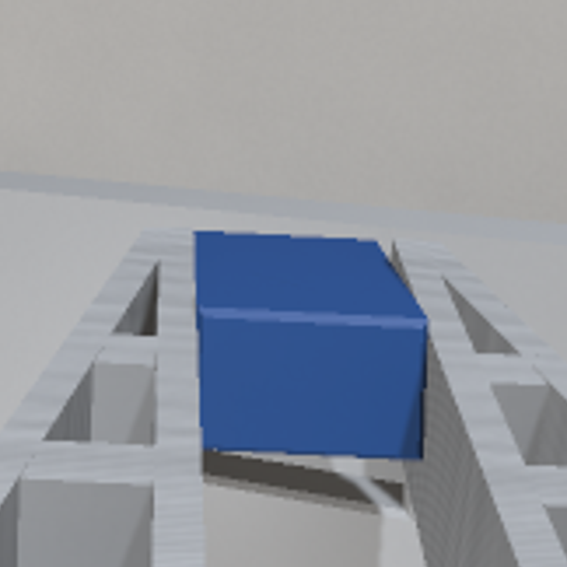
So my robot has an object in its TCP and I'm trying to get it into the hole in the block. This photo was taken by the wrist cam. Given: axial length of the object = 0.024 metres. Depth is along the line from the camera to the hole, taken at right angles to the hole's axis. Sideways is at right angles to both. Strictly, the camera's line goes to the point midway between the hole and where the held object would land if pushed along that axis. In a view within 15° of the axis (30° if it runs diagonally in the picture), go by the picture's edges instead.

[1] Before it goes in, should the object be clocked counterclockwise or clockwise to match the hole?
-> counterclockwise
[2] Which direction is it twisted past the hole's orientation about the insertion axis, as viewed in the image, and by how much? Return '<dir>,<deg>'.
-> clockwise,2
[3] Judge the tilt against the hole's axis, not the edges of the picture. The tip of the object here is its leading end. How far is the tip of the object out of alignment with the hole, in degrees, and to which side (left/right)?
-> 16 degrees, left
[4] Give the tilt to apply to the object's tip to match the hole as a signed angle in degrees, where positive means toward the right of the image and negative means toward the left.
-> +16°
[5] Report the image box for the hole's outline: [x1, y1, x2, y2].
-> [200, 344, 404, 513]
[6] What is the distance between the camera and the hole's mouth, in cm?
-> 13.5 cm
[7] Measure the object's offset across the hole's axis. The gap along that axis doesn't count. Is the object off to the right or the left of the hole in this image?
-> The left
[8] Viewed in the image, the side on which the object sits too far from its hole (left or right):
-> Left
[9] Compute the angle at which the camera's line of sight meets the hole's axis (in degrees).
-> 26°
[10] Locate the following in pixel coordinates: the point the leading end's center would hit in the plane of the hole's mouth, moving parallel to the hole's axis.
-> (288, 274)
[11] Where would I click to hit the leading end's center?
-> (279, 289)
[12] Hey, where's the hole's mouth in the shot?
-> (299, 426)
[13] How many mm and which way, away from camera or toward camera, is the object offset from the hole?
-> 14.3 mm toward the camera.
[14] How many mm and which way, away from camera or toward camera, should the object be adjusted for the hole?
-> 14.3 mm away from the camera.
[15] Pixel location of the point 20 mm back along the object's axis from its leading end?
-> (305, 368)
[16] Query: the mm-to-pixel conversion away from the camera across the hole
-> 8.7
